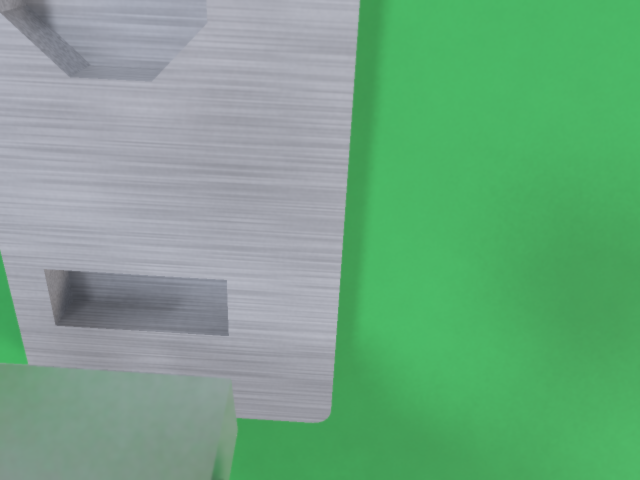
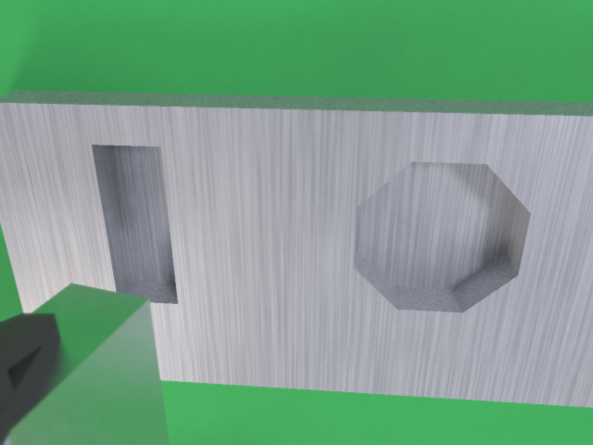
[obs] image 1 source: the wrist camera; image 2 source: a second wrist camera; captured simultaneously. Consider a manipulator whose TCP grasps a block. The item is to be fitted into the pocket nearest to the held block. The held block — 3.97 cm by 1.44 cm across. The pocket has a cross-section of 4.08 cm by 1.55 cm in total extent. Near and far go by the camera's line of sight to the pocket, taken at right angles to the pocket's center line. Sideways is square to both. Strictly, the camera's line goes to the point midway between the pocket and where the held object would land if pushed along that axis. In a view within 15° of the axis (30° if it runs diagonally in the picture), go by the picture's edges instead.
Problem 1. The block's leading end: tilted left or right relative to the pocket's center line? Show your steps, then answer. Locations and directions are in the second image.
Leading end at (128, 386)
10 mm back along its center line: (91, 428)
If it were straight, that would be at (105, 431)
The difference has a component of 13.0 px left
At about 6.41 px/mm, that's 13.0 / 6.41 = 2.0 mm
Its tail end leans asin(2.0 / 10) = 12° that way, so its leading end points right
=> right
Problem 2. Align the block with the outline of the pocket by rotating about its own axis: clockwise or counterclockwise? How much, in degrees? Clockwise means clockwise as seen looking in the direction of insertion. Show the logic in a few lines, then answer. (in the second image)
Across its leading end, its midline runs from (96, 378) to (162, 395)
Matched to the pocket, that would run from (96, 378) to (162, 395)
So it's rolled about 0°
=> 0°
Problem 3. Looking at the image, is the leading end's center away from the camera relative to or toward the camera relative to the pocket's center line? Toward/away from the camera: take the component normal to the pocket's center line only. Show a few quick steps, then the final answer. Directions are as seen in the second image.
The second image: leading end at (128, 386), pocket at (137, 229)
The first image: leading end at (109, 394), pocket at (138, 303)
Let g be the gap along the axis, d the offset away from the second image's camera, and s the offset to the right in the second image
s ≈ 15.0 mm
In the second image it looks 22.6 mm out along the axis: 0.55 g + 0.83 d - 0.08 s = 22.6
In the first image it looks 2.8 mm across the axis (right is positive): 1.0 d + 0.09 s = 2.8
Solving: g = 41.1 mm, d = 1.4 mm
=> away
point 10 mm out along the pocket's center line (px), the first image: (123, 330)
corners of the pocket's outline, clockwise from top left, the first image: (43, 269), (226, 279), (228, 336), (55, 325)
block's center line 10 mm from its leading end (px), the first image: (87, 454)
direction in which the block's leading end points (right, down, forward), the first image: [0.06, -0.67, 0.74]
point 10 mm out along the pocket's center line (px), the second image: (121, 249)
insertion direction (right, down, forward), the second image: [0.09, -0.43, 0.90]
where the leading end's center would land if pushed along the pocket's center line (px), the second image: (190, 266)
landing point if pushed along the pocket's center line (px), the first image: (176, 261)
